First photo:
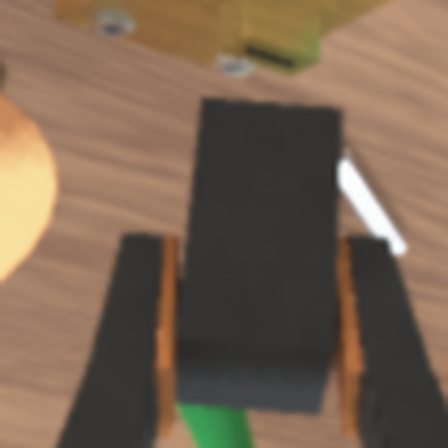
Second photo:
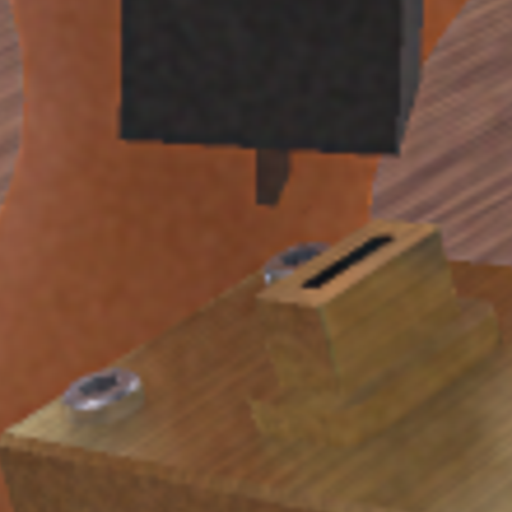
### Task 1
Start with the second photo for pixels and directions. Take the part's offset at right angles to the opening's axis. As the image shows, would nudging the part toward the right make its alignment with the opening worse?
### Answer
No
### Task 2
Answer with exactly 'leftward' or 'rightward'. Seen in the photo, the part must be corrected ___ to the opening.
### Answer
rightward
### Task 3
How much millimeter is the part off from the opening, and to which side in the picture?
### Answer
3.2 mm to the left
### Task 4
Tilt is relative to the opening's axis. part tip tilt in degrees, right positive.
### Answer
-16
